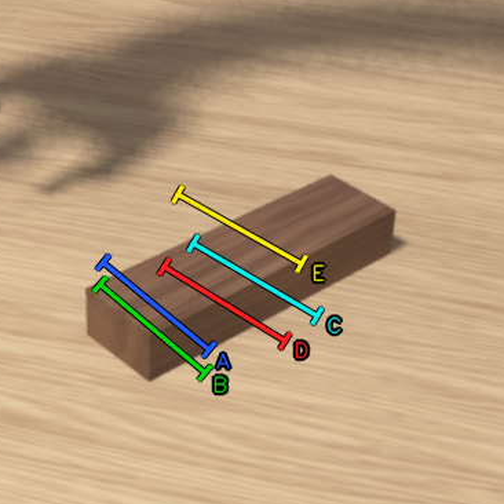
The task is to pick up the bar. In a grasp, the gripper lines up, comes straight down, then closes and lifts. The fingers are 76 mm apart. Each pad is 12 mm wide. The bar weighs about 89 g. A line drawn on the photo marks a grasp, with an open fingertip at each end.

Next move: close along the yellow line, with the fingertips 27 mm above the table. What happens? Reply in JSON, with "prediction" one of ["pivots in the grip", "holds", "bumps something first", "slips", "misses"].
{"prediction": "misses"}
